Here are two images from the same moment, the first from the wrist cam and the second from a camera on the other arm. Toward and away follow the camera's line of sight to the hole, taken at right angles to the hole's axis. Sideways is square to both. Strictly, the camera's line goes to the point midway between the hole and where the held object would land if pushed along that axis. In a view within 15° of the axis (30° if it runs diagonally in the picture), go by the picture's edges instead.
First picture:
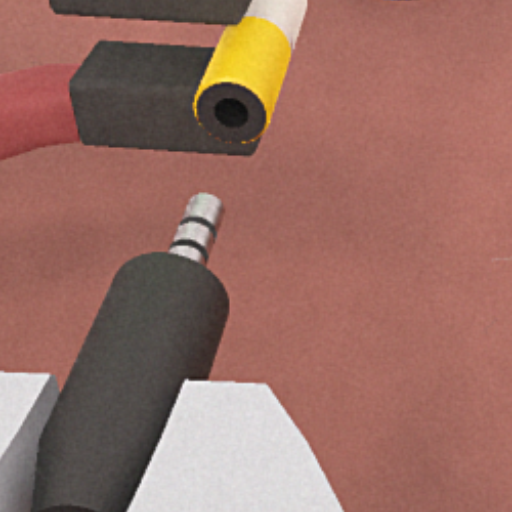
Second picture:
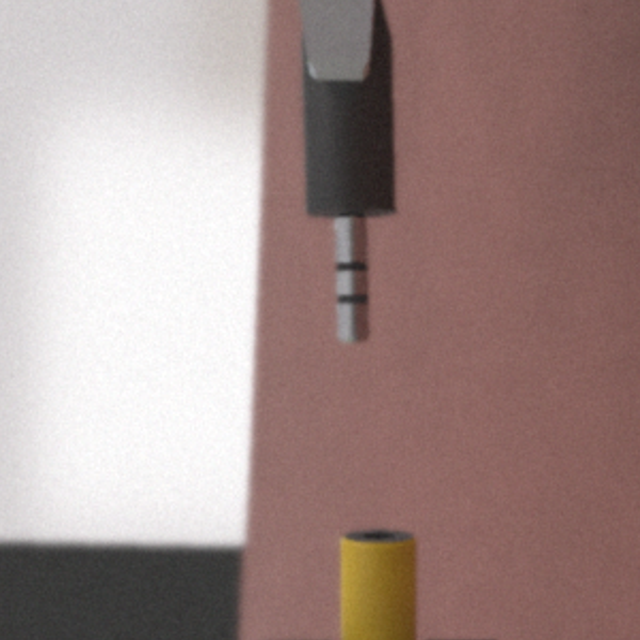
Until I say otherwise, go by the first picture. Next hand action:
Shift the gripped object 1.0 mm left and 3.3 mm away from the camera. Then push it straight in.

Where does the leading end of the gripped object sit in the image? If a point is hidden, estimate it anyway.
(207, 205)

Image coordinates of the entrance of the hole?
(231, 113)

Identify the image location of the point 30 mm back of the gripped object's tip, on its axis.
(117, 435)

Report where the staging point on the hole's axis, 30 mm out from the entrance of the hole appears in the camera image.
(166, 285)

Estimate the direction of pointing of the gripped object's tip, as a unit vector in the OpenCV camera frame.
[0.03, -0.62, 0.79]

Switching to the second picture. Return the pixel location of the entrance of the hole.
(379, 536)

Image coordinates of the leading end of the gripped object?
(354, 342)

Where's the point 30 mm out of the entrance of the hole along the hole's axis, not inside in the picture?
(378, 261)

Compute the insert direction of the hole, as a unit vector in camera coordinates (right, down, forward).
[0.00, 1.00, 0.09]

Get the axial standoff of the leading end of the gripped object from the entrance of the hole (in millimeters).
21.3 mm

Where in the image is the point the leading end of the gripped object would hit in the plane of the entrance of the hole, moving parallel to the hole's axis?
(354, 532)

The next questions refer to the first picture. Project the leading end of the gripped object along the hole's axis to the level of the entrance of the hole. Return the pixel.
(249, 92)
